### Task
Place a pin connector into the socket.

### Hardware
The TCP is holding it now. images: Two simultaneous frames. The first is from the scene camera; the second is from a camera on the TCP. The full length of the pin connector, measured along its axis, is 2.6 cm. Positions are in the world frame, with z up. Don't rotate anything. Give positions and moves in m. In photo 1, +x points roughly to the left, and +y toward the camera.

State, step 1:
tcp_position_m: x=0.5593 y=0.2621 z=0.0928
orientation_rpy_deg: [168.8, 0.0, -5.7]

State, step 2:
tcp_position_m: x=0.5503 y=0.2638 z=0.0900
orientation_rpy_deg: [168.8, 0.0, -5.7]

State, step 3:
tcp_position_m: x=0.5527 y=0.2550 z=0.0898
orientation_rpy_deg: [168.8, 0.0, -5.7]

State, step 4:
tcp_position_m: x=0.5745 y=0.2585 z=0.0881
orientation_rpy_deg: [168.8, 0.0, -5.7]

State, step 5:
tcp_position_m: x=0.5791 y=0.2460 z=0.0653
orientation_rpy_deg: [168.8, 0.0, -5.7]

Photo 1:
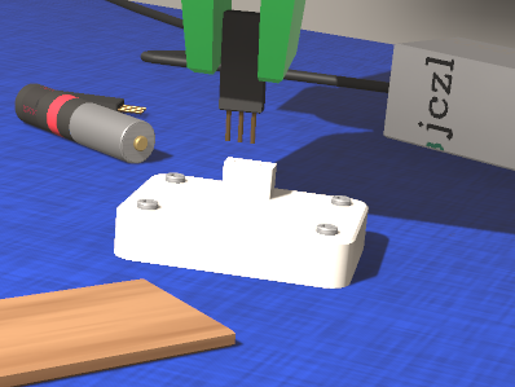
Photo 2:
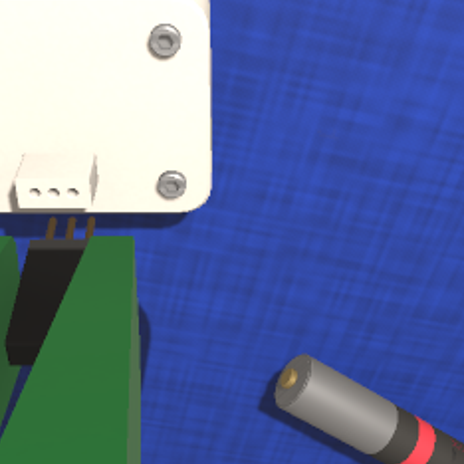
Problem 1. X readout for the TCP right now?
0.5791 m
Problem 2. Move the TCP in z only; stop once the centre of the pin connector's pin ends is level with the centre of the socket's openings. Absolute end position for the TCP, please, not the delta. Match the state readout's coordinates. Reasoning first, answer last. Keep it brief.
Now at x=0.5791 y=0.2460 z=0.0653
Move by x=0.0000 y=0.0000 z=-0.0035
x: 0.5791 + 0.0000 = 0.5791
y: 0.2460 + 0.0000 = 0.2460
z: 0.0653 - 0.0035 = 0.0618
=> x=0.5791 y=0.2460 z=0.0618
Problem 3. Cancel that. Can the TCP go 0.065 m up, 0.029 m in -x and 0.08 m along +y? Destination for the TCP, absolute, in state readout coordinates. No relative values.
x=0.5501 y=0.3260 z=0.1303
